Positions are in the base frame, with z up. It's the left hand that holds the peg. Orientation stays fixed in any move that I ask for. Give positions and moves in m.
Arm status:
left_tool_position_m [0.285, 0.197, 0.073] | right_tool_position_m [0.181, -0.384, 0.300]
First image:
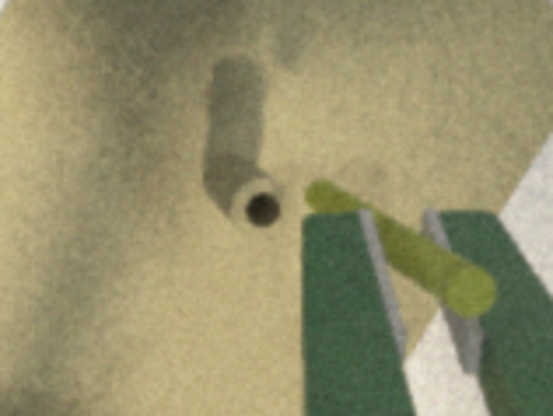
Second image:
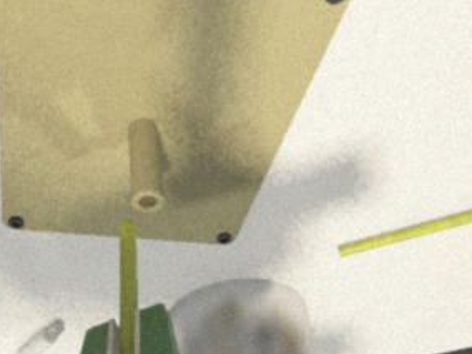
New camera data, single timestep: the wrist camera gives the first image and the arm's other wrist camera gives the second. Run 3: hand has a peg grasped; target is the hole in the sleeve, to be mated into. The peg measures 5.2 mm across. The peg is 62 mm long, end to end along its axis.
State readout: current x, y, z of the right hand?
[0.181, -0.384, 0.300]
